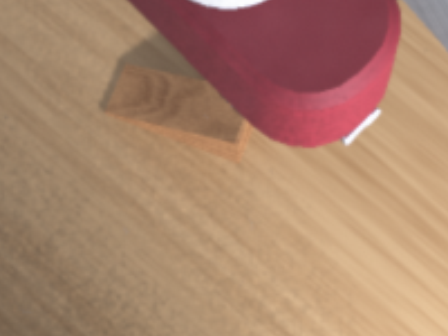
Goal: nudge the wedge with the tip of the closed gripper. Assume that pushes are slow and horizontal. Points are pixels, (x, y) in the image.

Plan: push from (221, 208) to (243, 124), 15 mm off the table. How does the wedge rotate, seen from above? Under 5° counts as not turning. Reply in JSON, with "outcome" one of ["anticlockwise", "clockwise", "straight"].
{"outcome": "anticlockwise"}
